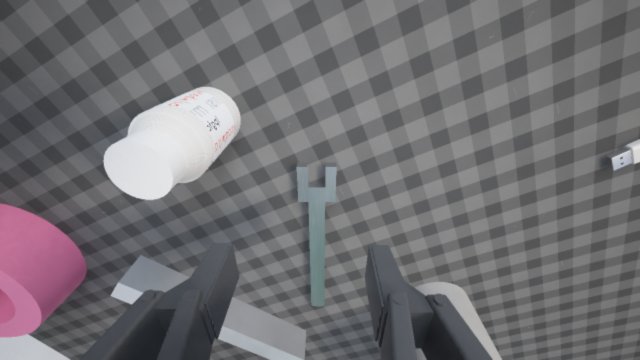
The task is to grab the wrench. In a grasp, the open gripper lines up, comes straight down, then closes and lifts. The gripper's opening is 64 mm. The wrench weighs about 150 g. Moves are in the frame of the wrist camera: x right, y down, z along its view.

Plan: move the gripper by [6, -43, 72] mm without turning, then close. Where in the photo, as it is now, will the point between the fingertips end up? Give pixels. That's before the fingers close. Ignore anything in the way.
[315, 175]

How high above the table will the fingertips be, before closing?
5 mm

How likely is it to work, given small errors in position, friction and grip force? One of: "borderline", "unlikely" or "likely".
likely

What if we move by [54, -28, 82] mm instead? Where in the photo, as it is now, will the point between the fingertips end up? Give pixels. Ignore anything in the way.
[375, 194]

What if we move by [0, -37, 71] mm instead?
[307, 184]
